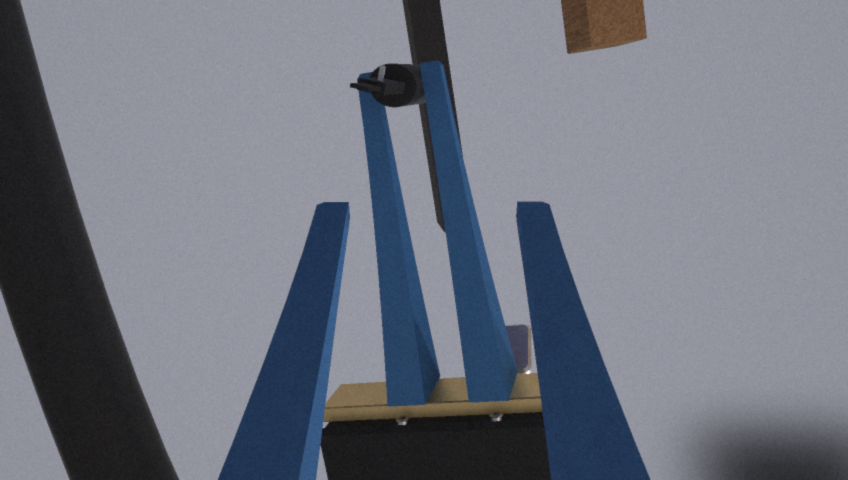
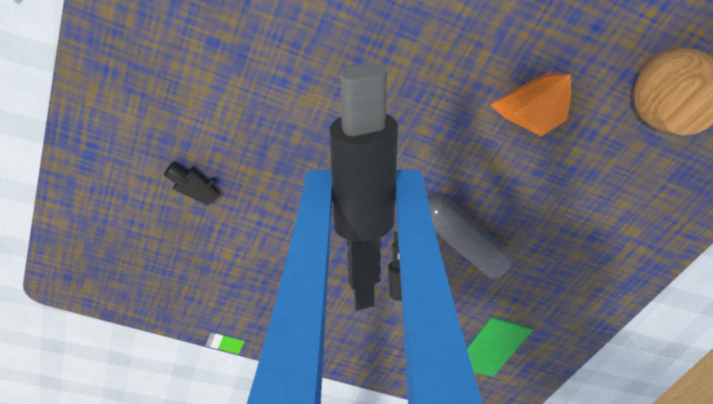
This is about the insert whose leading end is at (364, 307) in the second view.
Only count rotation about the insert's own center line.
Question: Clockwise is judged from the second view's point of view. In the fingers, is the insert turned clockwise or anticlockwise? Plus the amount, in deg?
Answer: 20° anticlockwise
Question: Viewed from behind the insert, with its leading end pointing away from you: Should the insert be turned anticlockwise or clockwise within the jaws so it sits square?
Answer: Clockwise
